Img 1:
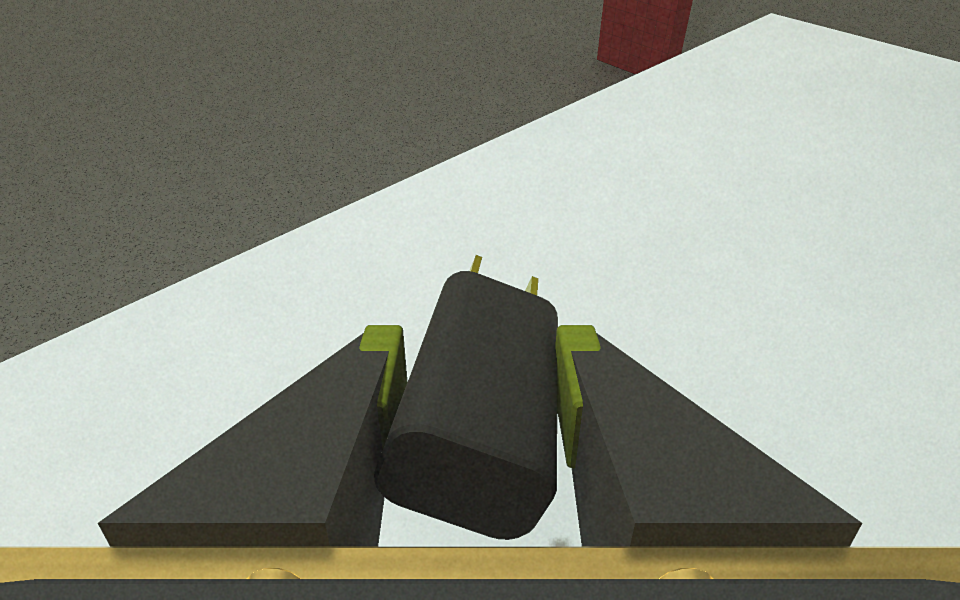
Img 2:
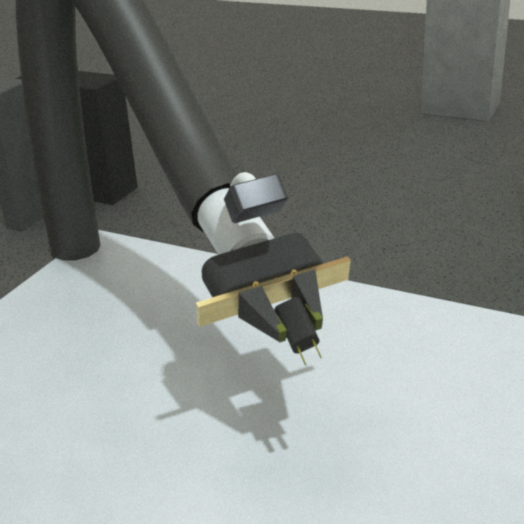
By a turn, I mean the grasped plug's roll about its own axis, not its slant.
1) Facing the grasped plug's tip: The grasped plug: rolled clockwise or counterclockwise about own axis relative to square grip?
counterclockwise
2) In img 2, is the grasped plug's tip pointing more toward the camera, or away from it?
toward
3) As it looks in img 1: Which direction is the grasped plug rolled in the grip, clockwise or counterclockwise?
clockwise
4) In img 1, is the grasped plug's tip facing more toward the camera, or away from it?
away
